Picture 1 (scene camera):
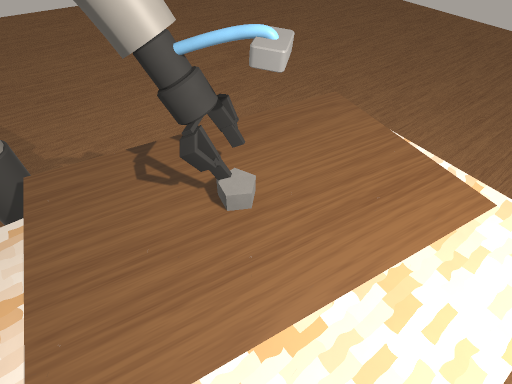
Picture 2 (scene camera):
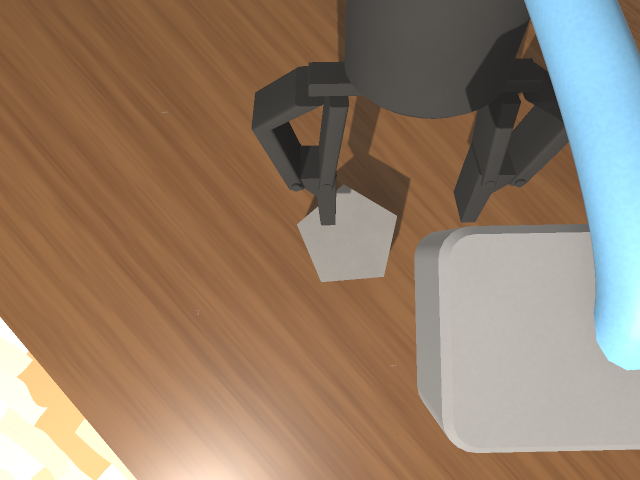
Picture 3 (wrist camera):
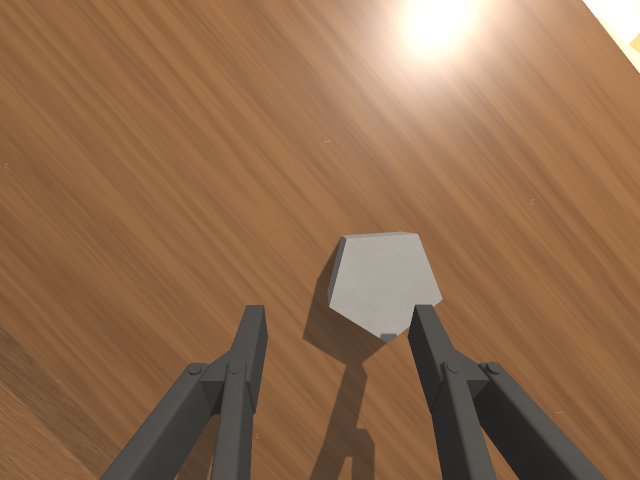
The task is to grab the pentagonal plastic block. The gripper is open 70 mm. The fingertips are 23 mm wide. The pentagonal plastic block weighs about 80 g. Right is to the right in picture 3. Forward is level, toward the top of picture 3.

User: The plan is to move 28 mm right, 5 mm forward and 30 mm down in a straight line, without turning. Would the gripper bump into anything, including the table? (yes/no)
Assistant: yes
